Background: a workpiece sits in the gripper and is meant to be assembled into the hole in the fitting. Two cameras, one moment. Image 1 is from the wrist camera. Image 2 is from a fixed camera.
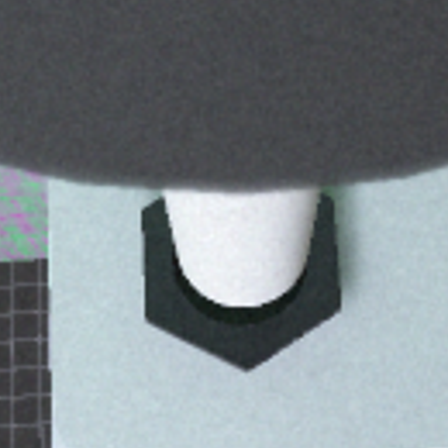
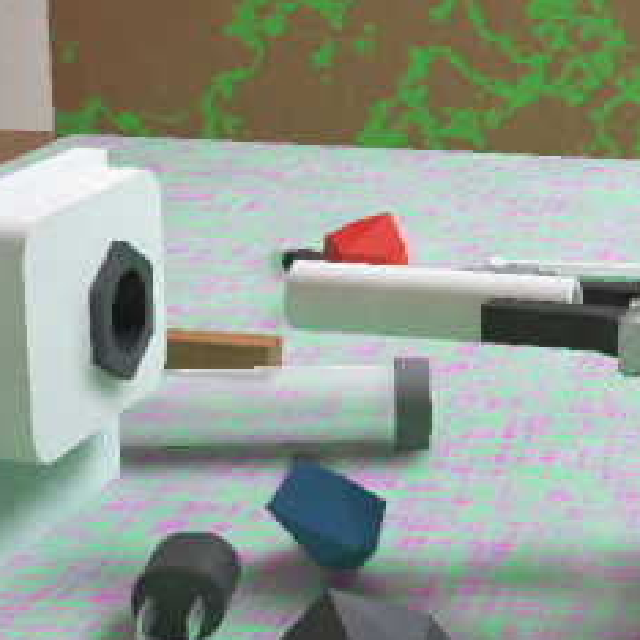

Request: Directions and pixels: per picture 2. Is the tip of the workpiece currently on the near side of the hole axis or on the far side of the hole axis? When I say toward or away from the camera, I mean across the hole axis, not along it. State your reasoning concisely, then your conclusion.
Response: Picture 2: leading end at [296, 294], hole at [129, 311]
Picture 1: leading end at [242, 241], hole at [240, 258]
Let g be the gap along the axis, d the offset away from picture 2's camera, and s the offset downward in picture 2
s ≈ -8.3 mm
In picture 2 it looks 46.3 mm out along the axis: 0.92 g + 0.39 d = 46.3
In picture 1 it looks 0.5 mm across the axis (right is positive): -0.97 d + 0.26 s = 0.5
Solving: g = 51.5 mm, d = -2.7 mm
Answer: Near side

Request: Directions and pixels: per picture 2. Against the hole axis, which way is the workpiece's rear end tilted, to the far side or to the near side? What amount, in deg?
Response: 0 deg

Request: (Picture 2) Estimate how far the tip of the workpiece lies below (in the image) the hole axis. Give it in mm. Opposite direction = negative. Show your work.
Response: Leading end at [296, 294], hole at [129, 311]
Gap along the axis ≈ 51.3 mm
Pushed straight in, it lands at [127, 283]
Its miss has a component of 28.2 px toward the top of the picture
Scale that way ≈ 3.42 px/mm
Offset = 28.2 / 3.42 = 8.2 mm
Answer: -8.2
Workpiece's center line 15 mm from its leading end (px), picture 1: [242, 217]
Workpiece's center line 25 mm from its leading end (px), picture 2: [379, 300]
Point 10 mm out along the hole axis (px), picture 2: [161, 314]
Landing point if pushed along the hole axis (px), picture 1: [245, 303]

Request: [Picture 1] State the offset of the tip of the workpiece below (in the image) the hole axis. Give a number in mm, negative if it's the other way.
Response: 8.6

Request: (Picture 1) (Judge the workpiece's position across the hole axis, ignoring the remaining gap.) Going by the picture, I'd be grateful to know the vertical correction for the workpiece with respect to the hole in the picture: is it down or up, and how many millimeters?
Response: Up, 8.6 mm
